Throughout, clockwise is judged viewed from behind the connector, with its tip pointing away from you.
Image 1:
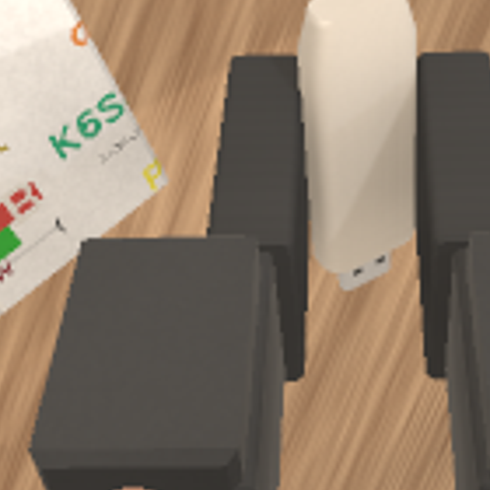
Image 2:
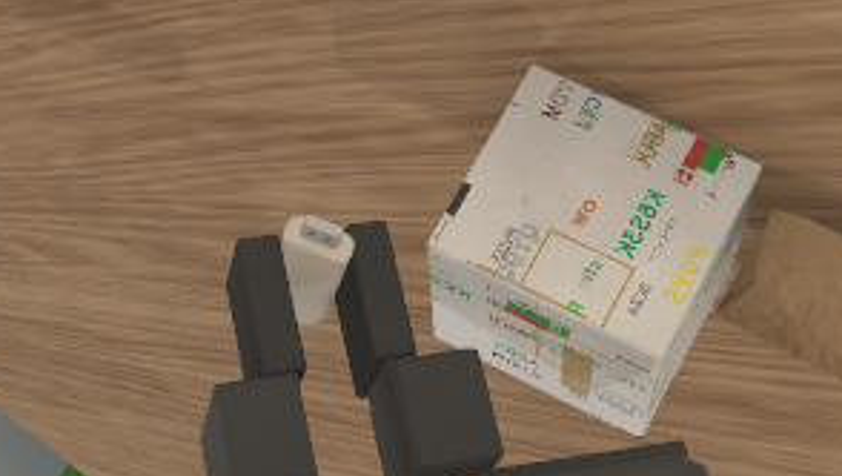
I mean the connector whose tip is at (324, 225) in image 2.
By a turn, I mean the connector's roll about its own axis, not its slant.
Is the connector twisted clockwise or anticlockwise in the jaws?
Anticlockwise
